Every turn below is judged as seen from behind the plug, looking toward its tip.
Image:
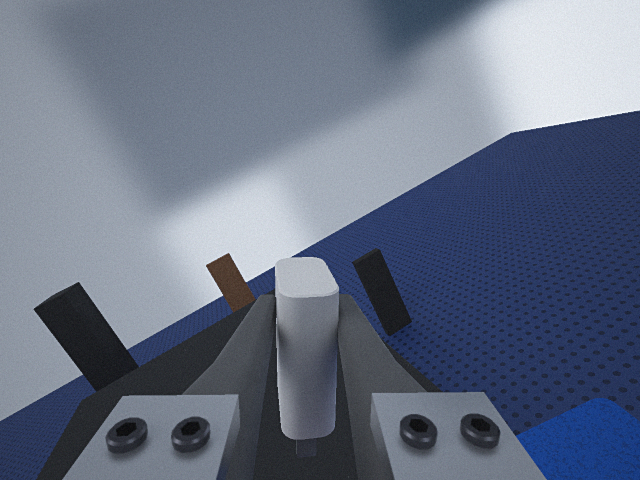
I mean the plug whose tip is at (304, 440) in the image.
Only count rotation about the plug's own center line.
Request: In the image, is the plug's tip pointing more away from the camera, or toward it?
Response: away

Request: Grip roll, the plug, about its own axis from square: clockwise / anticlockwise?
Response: anticlockwise
